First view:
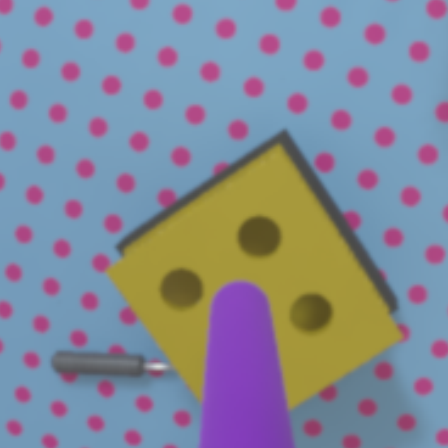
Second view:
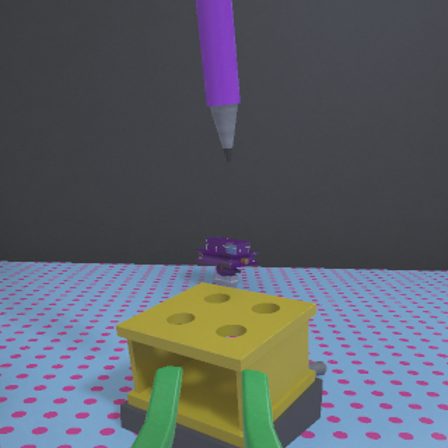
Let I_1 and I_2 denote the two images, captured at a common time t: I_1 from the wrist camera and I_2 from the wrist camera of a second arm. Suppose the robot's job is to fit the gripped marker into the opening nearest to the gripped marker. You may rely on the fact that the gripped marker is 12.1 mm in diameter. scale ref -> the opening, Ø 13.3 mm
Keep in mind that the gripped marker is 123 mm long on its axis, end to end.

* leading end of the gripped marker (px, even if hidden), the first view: (239, 289)
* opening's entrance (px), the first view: (259, 237)
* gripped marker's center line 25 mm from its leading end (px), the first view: (240, 316)
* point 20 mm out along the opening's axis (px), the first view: (258, 248)
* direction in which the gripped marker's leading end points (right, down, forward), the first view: [-0.06, -0.32, 0.95]
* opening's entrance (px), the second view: (231, 330)
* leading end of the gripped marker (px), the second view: (229, 161)
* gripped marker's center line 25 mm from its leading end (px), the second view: (222, 89)
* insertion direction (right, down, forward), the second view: [0.06, 0.91, 0.41]
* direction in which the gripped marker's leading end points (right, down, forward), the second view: [0.10, 0.90, 0.42]
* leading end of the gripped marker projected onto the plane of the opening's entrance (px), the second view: (238, 328)
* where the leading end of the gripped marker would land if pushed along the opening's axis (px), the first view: (247, 240)

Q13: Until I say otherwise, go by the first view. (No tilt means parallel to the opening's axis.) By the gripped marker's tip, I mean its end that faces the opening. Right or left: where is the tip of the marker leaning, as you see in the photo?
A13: left

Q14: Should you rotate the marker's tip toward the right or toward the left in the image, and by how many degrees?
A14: Toward the right, 2°

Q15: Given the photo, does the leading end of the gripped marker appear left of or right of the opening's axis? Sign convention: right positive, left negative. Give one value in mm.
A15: -3.7

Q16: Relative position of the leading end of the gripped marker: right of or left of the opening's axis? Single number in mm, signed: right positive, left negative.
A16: -3.7

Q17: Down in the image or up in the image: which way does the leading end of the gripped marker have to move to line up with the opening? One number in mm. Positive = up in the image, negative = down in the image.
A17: 0.9
